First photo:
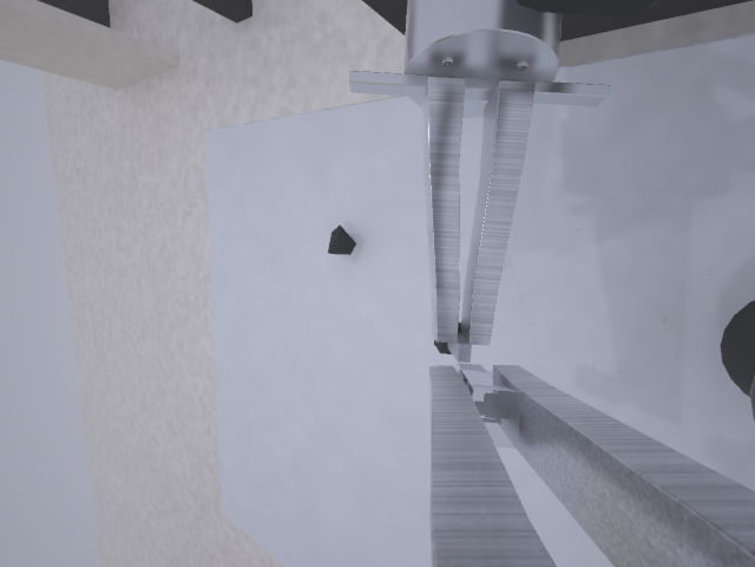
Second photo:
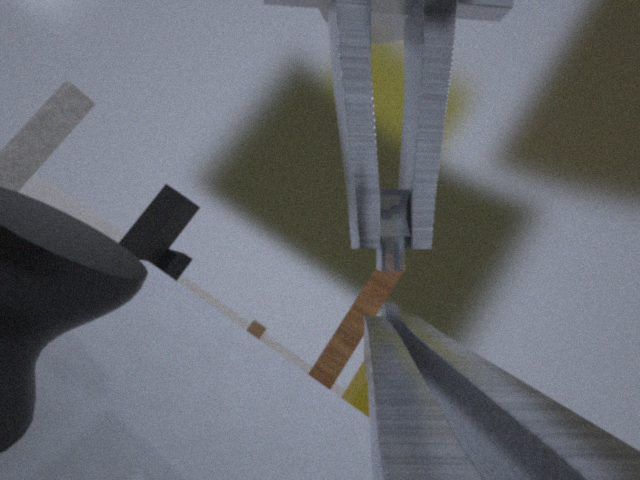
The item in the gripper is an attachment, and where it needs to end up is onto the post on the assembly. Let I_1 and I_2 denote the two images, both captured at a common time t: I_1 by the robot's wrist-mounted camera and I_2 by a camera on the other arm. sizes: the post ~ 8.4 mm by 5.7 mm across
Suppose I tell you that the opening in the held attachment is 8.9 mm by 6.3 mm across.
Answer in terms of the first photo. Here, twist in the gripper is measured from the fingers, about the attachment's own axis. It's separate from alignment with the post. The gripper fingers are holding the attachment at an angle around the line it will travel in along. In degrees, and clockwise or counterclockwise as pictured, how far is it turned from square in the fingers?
5 degrees, clockwise
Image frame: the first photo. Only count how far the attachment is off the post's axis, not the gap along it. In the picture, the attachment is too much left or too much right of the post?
Too much left
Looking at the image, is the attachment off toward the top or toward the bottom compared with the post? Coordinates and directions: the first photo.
It's off toward the bottom of the image.
